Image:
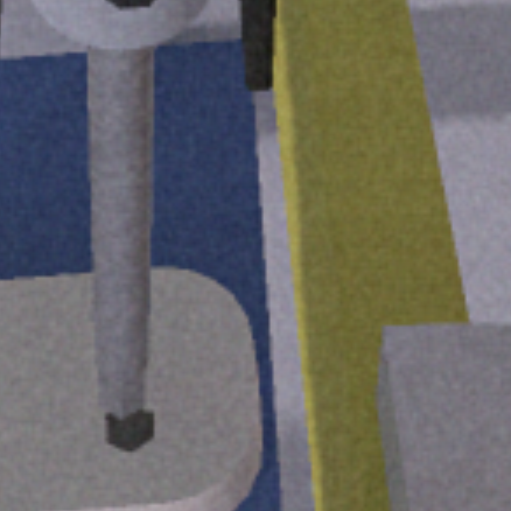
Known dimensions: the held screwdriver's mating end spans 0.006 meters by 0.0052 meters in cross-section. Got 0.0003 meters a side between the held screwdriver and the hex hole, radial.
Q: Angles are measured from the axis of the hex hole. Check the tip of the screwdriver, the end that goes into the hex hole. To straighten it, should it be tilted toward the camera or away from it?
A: Toward the camera
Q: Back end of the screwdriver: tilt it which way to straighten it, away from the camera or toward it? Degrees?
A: Away from the camera, 1.8°
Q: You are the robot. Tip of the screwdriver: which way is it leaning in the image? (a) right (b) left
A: b
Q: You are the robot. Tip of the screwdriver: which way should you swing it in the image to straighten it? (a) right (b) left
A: a
